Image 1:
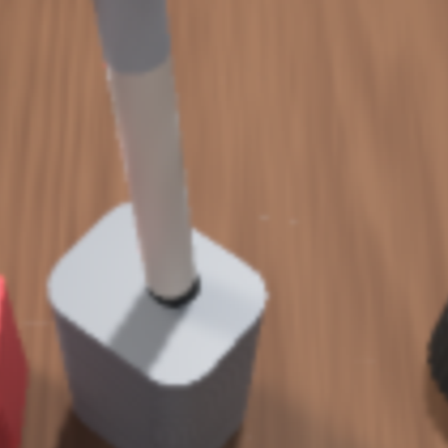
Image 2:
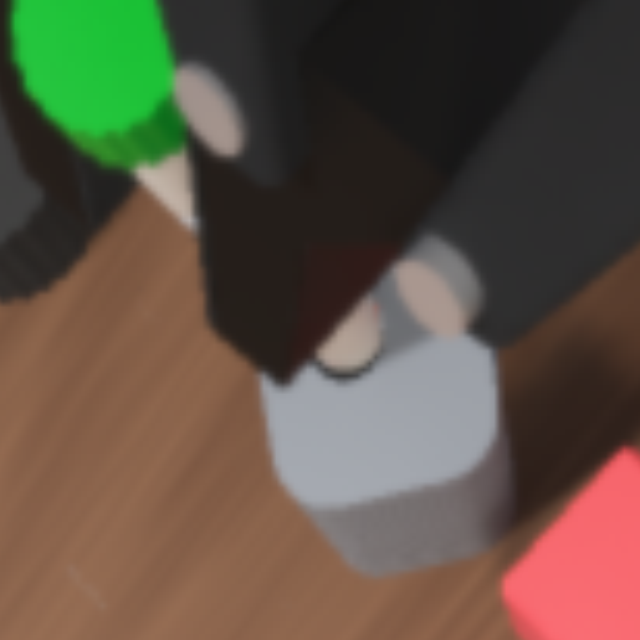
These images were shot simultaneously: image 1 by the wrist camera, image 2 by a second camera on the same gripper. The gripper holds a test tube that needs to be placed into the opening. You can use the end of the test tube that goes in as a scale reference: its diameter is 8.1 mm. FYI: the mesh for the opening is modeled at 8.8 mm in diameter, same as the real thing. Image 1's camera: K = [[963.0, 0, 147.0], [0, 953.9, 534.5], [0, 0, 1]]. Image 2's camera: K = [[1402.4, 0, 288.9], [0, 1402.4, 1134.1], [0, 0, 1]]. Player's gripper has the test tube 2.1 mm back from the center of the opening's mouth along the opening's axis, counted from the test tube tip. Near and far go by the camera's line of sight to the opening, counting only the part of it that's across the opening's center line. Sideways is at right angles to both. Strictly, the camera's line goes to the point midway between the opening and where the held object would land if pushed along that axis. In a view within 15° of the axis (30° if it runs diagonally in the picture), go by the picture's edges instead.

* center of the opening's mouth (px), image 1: (173, 284)
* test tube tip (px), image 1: (171, 279)
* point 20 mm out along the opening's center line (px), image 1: (174, 205)
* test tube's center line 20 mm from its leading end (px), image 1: (157, 186)
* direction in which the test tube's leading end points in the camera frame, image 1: [0.12, 0.42, 0.90]
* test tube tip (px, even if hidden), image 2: (348, 330)
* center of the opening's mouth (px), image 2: (345, 338)
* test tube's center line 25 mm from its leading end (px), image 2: (306, 278)
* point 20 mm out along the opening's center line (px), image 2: (311, 266)
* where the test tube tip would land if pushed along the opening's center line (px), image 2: (351, 337)
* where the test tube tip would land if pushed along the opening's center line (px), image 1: (171, 286)

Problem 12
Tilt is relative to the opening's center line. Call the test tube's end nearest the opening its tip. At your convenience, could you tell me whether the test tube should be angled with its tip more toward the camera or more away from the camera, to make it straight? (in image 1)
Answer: Away

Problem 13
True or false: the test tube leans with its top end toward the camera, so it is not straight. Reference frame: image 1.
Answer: False

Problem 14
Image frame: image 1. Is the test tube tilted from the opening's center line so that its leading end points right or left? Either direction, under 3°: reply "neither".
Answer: right

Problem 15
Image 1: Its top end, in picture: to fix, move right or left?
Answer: right
